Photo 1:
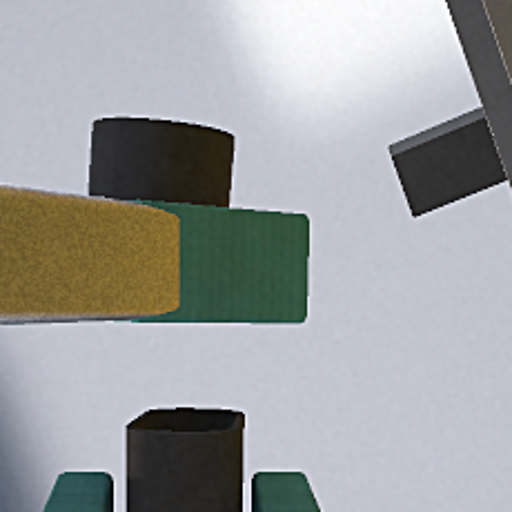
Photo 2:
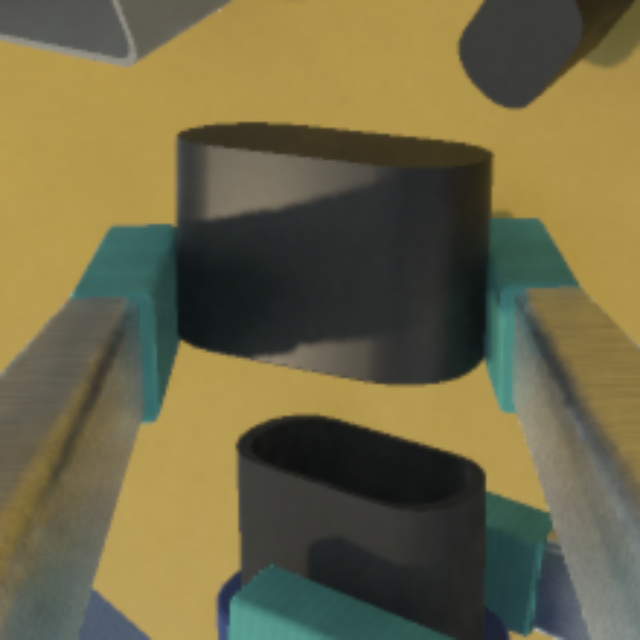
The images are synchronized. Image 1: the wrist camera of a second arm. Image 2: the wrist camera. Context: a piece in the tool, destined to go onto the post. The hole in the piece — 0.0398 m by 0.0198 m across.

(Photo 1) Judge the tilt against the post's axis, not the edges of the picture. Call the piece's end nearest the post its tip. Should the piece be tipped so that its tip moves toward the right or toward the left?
Its tip should move toward the right.
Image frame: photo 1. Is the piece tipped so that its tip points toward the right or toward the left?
Its tip points toward the left.
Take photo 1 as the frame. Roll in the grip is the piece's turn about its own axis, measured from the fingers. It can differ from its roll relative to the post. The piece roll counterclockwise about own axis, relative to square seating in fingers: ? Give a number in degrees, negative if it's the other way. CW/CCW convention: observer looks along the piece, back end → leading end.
-28
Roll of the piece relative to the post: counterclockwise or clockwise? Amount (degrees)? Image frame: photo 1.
counterclockwise, 9°
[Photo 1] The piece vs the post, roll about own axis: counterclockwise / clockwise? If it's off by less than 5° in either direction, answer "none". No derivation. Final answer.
counterclockwise
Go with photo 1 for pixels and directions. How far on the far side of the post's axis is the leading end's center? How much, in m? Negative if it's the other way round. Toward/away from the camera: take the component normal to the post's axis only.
0.0007
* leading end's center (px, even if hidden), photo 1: (149, 304)
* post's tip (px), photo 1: (188, 419)
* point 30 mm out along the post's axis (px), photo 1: (191, 242)
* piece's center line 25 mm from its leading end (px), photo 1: (161, 153)
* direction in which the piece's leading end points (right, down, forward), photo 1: [-0.09, 0.99, 0.14]
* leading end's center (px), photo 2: (327, 343)
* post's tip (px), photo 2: (357, 459)
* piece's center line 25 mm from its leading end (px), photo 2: (332, 158)
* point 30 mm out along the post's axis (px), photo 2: (355, 255)
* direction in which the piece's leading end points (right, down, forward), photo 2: [-0.04, 0.98, 0.18]
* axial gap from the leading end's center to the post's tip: 0.0196 m
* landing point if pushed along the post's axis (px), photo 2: (329, 478)
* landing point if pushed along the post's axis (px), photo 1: (149, 418)
